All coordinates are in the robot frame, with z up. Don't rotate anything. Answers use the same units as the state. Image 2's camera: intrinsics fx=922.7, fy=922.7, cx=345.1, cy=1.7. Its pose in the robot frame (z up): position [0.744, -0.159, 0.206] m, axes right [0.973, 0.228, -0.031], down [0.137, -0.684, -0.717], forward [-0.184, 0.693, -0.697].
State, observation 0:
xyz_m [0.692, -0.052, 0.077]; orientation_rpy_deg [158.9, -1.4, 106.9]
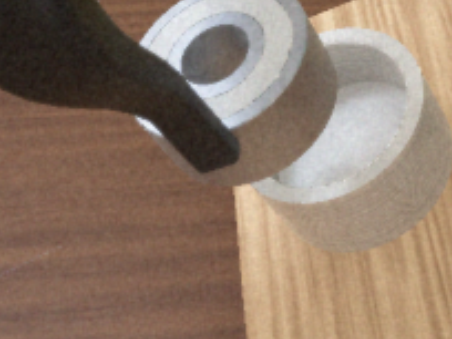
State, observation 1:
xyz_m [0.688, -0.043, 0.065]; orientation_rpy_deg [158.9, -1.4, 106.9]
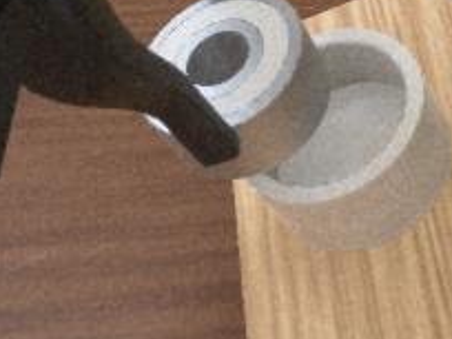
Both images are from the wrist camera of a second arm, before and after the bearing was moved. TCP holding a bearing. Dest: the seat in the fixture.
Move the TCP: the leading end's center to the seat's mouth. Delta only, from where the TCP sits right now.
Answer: [0.015, 0.005, -0.005]

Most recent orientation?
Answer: [158.9, -1.4, 106.9]

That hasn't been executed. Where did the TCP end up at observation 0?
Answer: [0.692, -0.052, 0.077]
